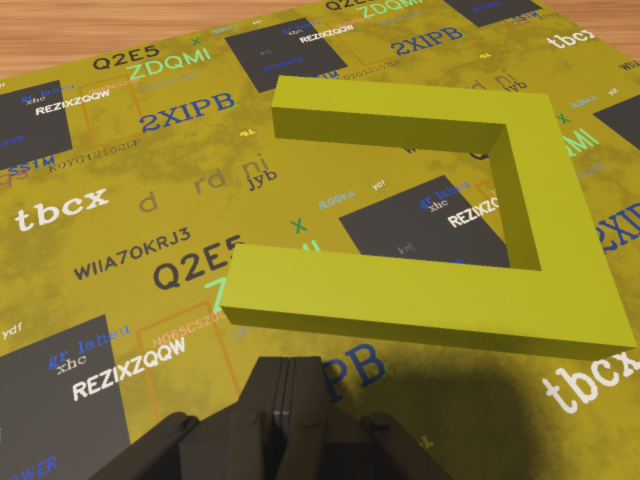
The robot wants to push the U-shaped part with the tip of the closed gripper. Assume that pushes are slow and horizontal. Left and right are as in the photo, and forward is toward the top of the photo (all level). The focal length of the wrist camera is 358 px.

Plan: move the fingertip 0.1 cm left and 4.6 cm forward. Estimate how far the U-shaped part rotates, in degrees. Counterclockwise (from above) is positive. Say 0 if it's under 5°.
-15

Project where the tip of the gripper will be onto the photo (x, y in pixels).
(291, 259)

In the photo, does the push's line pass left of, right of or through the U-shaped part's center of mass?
Left of it

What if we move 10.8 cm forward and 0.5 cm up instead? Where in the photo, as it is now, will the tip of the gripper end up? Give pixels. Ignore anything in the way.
(299, 133)
